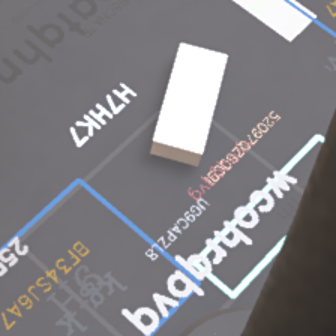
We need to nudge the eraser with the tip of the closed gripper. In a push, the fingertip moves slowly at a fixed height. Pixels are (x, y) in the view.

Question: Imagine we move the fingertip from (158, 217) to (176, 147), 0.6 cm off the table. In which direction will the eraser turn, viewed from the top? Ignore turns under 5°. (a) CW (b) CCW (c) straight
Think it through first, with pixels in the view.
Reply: In the view, it goes mostly up.
The center of mass is at (189, 103).
The push's line passes through the center of mass.
Pushing up, through the center of mass, slides it with almost no turn.
Answer: c
